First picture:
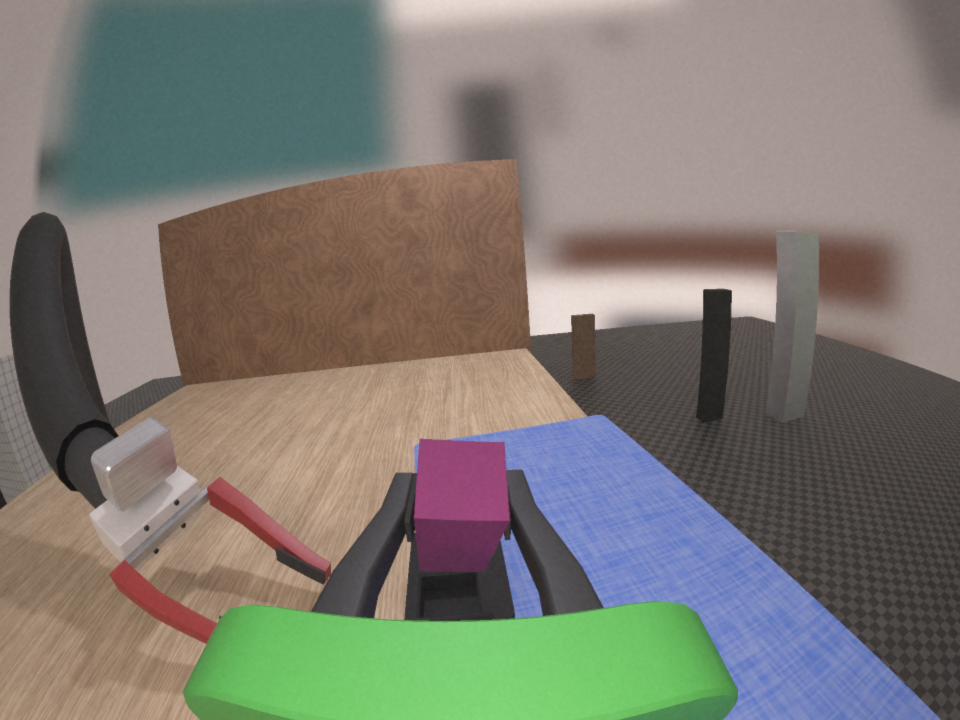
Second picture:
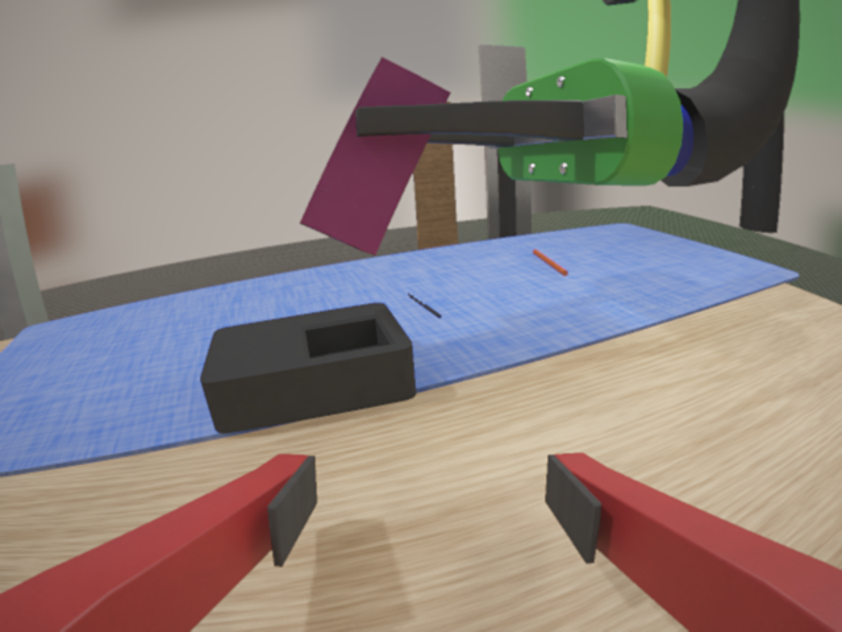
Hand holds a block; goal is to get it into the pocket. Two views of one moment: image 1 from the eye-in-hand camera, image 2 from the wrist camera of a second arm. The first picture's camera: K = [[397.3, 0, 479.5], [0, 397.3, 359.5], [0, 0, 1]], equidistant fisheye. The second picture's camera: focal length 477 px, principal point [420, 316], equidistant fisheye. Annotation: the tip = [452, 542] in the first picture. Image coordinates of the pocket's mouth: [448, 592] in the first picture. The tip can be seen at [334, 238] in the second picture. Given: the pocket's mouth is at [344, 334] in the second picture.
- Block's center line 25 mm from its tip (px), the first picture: [454, 527]
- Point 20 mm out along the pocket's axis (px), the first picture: [443, 570]
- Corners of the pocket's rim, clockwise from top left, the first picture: [420, 575], [475, 570], [479, 611], [418, 615]
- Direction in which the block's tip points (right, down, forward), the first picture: [-0.11, 0.69, 0.71]
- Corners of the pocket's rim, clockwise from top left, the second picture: [304, 327], [374, 315], [391, 342], [309, 357]
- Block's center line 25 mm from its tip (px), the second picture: [357, 187]
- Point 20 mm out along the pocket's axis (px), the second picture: [339, 292]
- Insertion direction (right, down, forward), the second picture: [0.06, 0.93, 0.36]
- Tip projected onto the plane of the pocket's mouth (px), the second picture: [345, 328]
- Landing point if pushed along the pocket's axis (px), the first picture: [461, 593]

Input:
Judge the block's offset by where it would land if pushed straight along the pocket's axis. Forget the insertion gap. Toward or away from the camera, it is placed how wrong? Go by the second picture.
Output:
Too far away from the camera

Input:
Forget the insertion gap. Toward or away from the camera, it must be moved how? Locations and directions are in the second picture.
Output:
Toward the camera

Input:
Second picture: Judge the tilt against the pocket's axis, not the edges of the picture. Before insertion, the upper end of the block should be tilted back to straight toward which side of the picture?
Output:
Left

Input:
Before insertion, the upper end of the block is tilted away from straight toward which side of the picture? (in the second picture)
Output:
Right

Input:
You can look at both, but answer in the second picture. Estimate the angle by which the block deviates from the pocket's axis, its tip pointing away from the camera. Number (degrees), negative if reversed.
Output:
-12.3

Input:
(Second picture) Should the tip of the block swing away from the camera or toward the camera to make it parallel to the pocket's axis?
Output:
Away

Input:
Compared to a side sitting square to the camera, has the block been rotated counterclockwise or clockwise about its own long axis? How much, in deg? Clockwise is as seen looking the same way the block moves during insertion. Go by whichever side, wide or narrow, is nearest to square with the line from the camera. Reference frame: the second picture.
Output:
5.0 degrees counterclockwise

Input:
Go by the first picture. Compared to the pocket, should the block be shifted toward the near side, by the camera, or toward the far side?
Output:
Toward the far side, 2 mm.

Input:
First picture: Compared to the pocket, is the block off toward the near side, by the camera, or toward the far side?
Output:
Toward the near side, 2 mm.

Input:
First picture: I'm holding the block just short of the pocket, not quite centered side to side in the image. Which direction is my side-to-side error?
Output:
Rightward.

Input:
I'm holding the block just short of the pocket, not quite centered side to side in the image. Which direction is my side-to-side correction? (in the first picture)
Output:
Leftward.
